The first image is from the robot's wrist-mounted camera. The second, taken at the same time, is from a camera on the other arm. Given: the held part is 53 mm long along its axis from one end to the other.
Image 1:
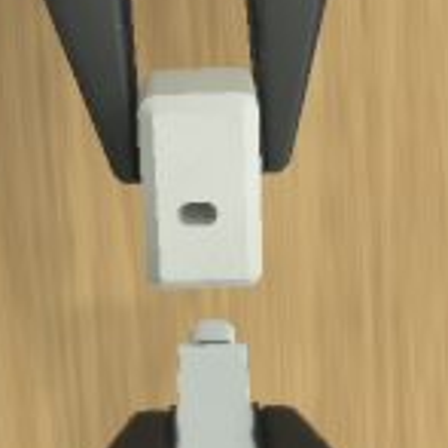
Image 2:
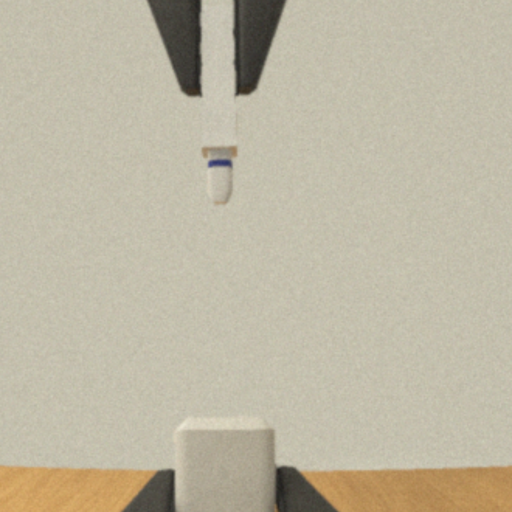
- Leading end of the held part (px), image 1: [211, 324]
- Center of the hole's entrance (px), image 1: [197, 214]
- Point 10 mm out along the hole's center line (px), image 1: [198, 235]
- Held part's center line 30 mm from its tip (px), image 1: [215, 439]
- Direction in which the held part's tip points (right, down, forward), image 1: [0.01, -0.32, 0.95]
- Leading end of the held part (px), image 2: [220, 202]
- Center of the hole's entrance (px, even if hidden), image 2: [230, 419]
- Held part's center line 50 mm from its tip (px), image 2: [217, 20]
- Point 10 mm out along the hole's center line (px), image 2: [230, 373]
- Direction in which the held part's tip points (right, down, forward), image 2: [0.01, 0.99, -0.12]
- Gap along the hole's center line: 0.048 m
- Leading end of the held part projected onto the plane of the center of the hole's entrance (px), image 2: [223, 419]
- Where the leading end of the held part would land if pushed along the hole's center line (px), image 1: [206, 201]

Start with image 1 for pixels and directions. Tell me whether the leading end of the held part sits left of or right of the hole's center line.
Right

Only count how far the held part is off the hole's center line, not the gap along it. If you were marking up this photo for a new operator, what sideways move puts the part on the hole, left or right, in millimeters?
Left, 2 mm

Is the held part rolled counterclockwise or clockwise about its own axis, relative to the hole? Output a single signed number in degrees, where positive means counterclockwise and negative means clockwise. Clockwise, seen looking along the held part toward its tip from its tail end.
0

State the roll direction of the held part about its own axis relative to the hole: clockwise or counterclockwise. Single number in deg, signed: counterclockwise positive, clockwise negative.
0

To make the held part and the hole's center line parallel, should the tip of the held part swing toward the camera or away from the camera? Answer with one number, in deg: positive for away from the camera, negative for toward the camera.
0

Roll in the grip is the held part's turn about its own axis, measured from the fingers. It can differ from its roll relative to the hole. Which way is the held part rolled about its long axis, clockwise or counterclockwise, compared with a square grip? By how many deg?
0°

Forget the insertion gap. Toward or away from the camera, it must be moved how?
Away from the camera

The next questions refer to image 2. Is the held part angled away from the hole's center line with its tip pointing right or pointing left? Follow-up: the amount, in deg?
0°
